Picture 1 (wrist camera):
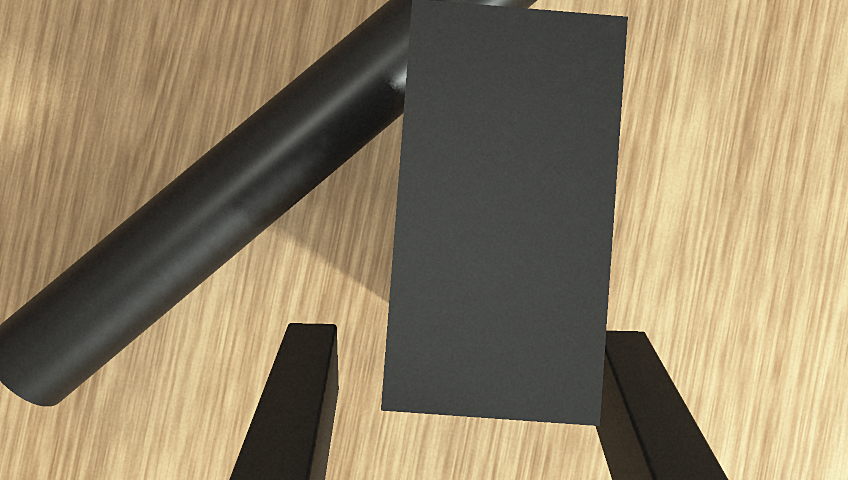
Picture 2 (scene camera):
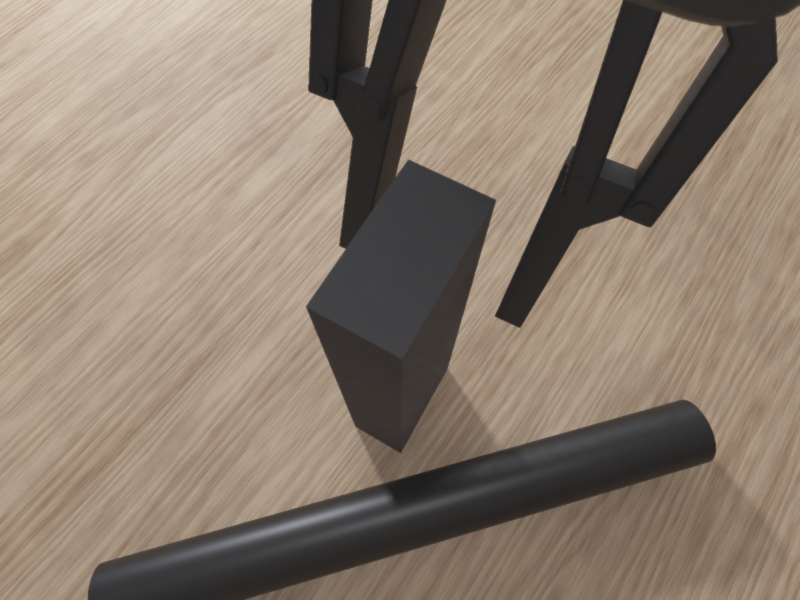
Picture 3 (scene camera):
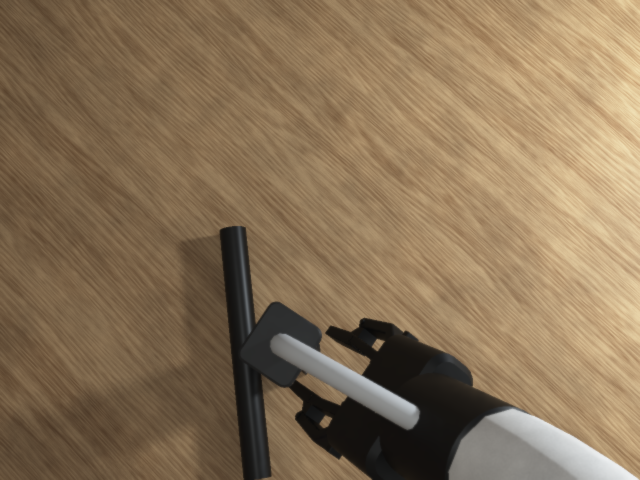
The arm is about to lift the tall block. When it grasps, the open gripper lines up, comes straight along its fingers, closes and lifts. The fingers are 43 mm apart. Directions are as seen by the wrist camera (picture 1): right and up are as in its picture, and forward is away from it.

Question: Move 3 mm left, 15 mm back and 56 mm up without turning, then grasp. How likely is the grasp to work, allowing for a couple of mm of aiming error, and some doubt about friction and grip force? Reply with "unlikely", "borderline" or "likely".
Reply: likely
